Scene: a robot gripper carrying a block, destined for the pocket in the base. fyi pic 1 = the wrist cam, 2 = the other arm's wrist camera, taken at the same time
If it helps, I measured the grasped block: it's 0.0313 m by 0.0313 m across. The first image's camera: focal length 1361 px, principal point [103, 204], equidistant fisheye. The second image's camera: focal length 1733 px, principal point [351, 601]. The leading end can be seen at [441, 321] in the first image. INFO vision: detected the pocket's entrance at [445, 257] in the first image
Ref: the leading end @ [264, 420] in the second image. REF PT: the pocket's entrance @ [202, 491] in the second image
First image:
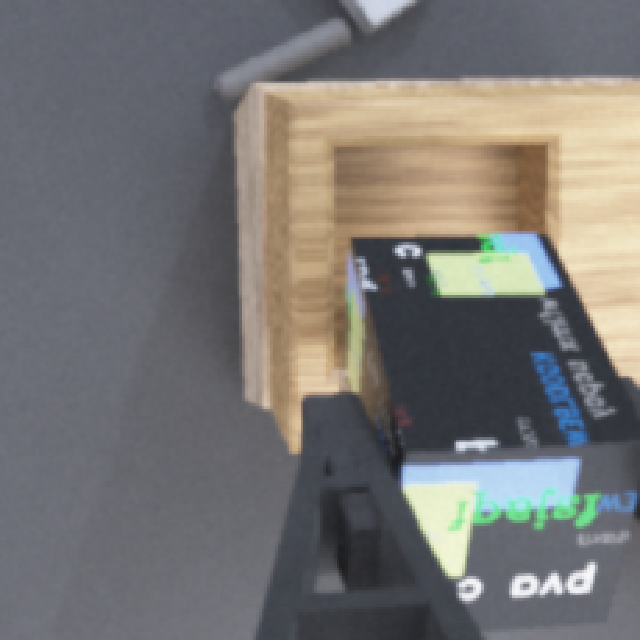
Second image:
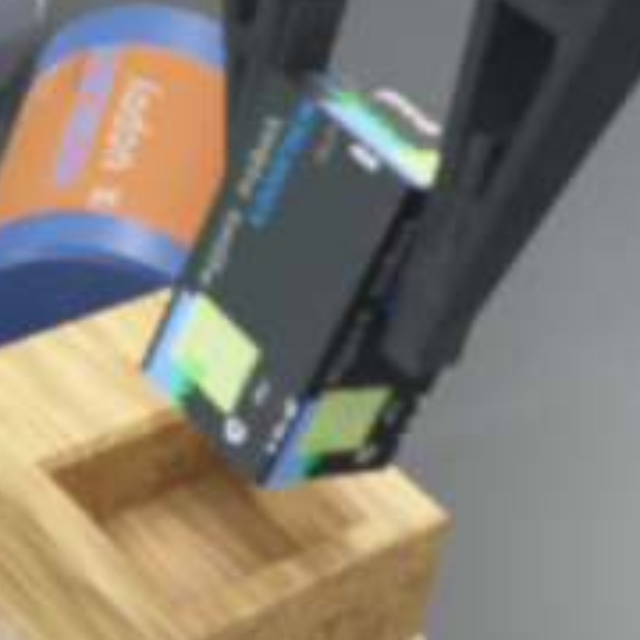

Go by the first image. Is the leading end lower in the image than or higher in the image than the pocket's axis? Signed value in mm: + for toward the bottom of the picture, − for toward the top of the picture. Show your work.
Leading end at [441, 321], pocket at [445, 257]
Gap along the axis ≈ 15.9 mm
Pushed straight in, it lands at [417, 301]
Its miss has a component of 43.4 px toward the bottom of the picture
Scale that way ≈ 5.81 px/mm
Offset = 43.4 / 5.81 = 7.5 mm
Answer: 7.5

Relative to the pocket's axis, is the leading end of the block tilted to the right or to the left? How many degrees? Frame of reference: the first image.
right, 2°

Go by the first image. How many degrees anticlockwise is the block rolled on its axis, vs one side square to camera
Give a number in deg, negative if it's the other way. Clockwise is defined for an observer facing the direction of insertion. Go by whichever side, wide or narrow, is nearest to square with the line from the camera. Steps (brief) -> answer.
Across its leading end, its midline runs from [344, 323] to [535, 318]
Square to the camera, that would run from [348, 353] to [533, 288]
So it's rolled about 21° clockwise
Answer: -21

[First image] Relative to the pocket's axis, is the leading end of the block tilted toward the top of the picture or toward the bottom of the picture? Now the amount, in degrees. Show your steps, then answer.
Leading end at [441, 321]
50 mm back along its center line: [508, 527]
If it were straight, that would be at [540, 407]
The difference has a component of 127.3 px toward the bottom of the picture
At about 7.52 px/mm, that's 127.3 / 7.52 = 16.9 mm
Its back end leans asin(16.9 / 50) = 20° that way, so its leading end points toward the top of the picture
Answer: up, 20°
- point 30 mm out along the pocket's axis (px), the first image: [496, 291]
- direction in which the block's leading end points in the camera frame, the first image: [0.03, -0.46, 0.89]
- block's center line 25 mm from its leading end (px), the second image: [327, 292]
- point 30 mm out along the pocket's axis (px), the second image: [218, 350]
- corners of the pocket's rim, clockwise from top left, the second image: [45, 465], [223, 393], [358, 517], [178, 602]
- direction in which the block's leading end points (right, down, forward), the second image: [-0.42, 0.75, 0.51]
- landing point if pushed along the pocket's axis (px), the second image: [253, 492]

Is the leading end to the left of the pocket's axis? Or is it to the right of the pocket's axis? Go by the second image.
right

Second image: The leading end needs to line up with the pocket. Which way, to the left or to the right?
left
